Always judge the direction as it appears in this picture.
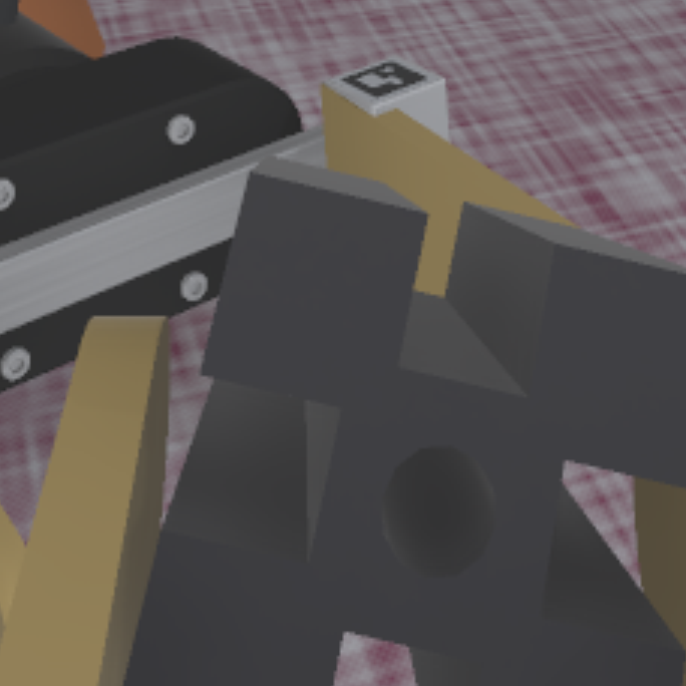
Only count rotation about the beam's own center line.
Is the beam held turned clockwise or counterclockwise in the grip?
Clockwise
